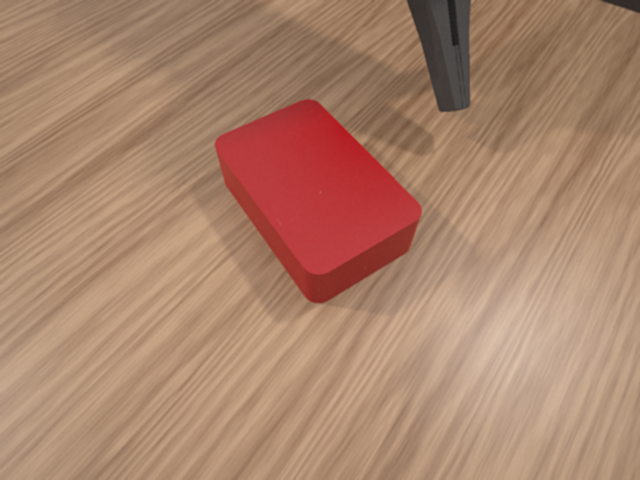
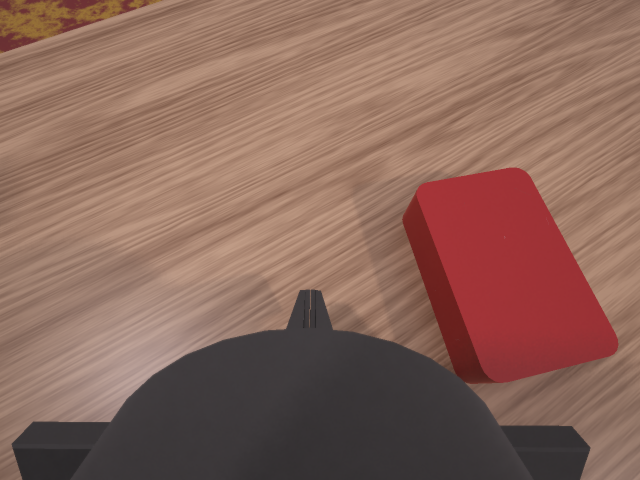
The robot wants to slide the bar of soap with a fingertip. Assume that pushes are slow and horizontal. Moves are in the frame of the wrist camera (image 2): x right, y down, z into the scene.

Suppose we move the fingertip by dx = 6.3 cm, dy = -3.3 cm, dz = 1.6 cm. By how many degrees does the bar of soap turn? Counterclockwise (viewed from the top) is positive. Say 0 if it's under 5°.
-17

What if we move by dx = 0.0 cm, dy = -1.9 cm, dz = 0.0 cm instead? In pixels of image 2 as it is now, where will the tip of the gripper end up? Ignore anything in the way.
[310, 258]

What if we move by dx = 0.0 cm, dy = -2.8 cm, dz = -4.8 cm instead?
[304, 231]

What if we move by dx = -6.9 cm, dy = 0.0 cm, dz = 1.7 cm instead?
[153, 299]
